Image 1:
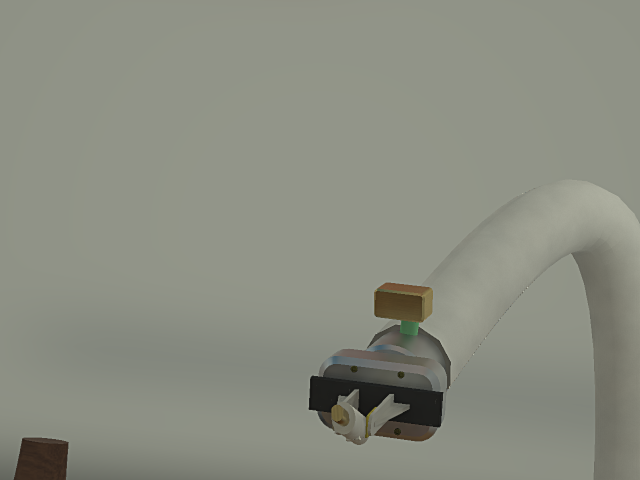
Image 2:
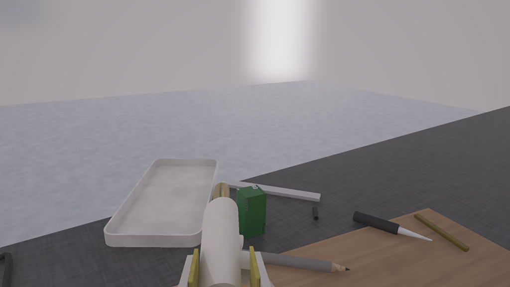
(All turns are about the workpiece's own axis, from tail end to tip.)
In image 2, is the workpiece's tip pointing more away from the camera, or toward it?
Away
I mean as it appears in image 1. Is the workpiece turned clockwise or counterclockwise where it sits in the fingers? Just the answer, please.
Counterclockwise
